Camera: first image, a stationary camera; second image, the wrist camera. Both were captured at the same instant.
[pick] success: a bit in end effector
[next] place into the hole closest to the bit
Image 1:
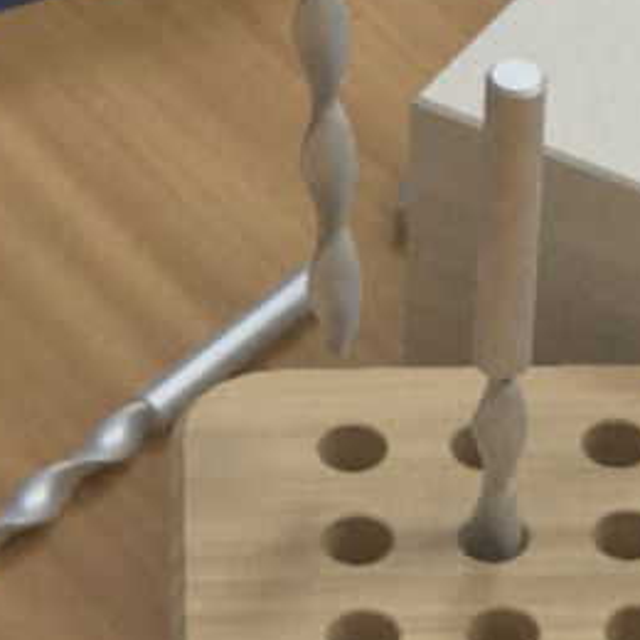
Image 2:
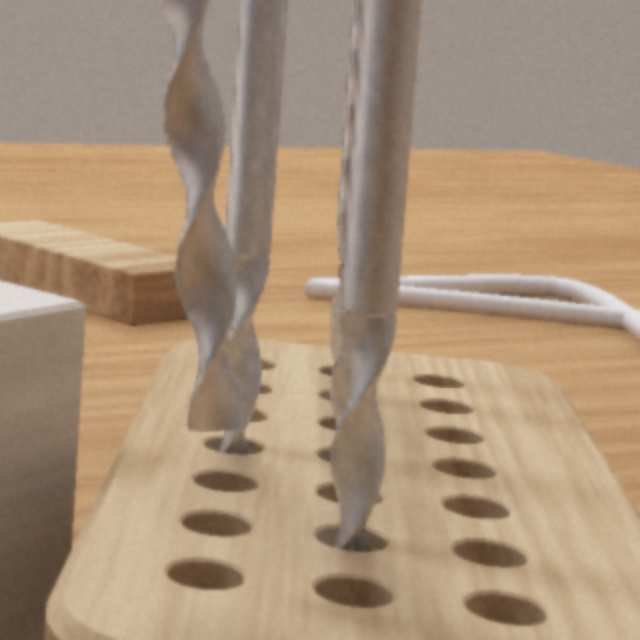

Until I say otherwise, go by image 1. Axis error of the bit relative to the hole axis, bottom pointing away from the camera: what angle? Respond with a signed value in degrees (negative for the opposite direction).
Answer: -8
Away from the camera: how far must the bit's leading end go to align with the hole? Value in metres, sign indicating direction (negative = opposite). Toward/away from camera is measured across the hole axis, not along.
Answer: 0.0004
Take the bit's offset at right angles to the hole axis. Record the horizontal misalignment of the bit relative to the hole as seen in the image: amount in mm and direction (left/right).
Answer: 1.5 mm left
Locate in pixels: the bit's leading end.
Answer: [337, 342]
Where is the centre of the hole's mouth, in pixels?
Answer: [351, 446]
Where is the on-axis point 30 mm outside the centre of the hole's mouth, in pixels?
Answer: [355, 192]
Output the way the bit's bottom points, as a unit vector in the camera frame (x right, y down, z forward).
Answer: [0.00, 0.79, 0.61]
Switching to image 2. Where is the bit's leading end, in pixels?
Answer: [218, 427]
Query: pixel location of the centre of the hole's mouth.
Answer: [205, 573]
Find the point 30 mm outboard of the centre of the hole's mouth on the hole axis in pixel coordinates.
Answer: [229, 220]
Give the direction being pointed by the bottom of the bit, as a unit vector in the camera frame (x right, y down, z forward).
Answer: [0.08, 0.99, 0.11]
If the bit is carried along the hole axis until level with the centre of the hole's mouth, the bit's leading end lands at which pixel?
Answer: [207, 580]
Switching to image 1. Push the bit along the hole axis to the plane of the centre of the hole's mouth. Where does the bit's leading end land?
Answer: [335, 449]
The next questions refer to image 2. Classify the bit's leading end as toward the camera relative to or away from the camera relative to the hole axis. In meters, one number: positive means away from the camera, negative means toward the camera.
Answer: -0.0015
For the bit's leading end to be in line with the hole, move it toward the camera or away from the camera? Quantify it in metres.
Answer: Away, 0.0015 m
